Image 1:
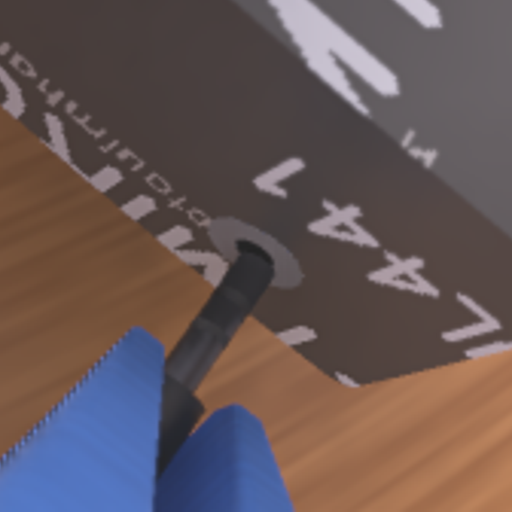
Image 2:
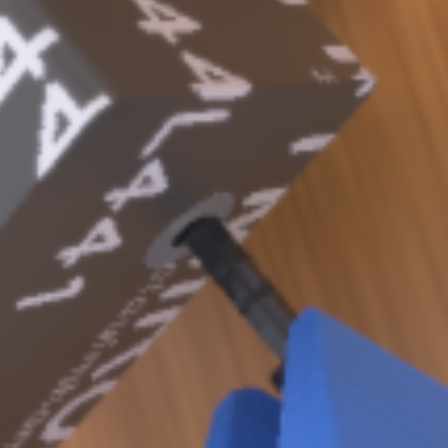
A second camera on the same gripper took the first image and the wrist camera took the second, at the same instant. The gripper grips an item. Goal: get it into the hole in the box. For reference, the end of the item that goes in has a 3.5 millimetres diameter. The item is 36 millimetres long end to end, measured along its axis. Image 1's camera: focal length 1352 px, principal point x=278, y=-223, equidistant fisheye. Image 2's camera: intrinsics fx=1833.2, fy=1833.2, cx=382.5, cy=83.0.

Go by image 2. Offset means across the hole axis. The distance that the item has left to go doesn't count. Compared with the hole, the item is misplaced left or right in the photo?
Right

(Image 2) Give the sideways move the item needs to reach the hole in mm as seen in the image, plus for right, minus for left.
-0.8 mm
